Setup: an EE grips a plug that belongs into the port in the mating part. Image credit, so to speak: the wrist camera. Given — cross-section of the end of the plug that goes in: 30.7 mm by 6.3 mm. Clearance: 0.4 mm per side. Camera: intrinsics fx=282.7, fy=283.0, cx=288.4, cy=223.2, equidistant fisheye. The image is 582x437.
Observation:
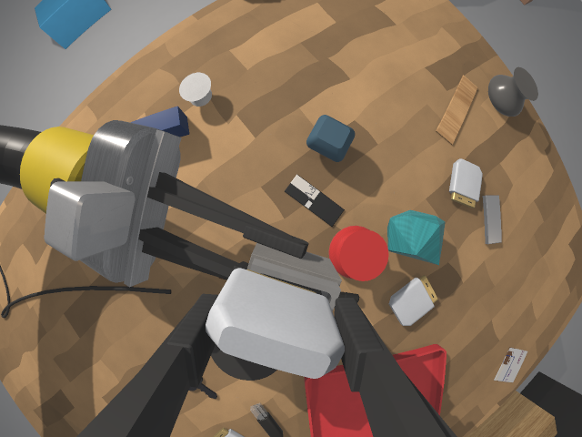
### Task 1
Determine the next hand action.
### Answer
Roll the plug 2° counterclockwise, as seen from its rear end. Shift the plug 5 mm right and 2 mm farther from the camera. Then slide it straight in.
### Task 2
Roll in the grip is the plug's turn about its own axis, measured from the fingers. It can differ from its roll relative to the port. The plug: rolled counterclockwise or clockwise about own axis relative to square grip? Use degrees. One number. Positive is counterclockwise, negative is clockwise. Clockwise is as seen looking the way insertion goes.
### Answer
-19
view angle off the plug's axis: 21°
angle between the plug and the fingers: 0°
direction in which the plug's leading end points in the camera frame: [-0.01, -0.15, 0.99]
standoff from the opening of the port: 3 mm
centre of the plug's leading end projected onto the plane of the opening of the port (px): (279, 285)
